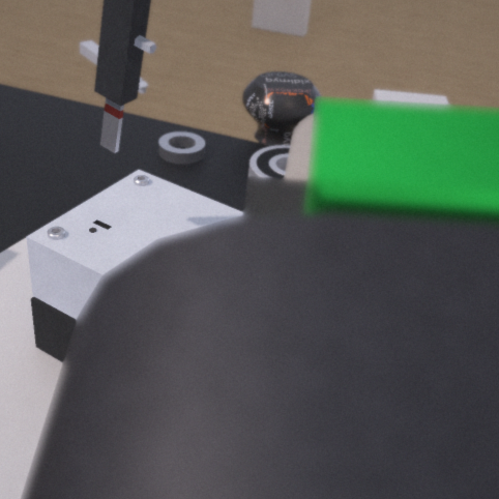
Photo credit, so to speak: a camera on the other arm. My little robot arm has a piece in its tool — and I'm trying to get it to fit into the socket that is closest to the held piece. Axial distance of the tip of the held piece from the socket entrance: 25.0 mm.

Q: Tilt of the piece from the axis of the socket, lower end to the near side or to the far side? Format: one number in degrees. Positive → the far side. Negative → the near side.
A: 6
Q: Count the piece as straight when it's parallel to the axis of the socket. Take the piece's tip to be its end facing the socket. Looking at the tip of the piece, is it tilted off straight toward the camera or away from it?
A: Away
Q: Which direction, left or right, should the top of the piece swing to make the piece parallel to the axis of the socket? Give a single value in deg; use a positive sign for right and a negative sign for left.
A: -7
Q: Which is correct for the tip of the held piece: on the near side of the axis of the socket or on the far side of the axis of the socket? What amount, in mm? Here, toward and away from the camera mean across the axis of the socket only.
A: Near side, 2.6 mm
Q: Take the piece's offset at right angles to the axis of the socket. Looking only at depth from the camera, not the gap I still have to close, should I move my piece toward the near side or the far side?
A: Toward the far side.
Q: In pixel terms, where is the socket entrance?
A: (102, 224)
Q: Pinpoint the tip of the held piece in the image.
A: (109, 148)
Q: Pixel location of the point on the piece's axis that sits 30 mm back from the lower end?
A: (122, 39)
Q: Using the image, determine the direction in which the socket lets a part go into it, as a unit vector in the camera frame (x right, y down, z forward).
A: [-0.07, 0.82, 0.56]
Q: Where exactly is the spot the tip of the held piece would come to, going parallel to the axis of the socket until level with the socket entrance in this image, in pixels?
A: (111, 229)
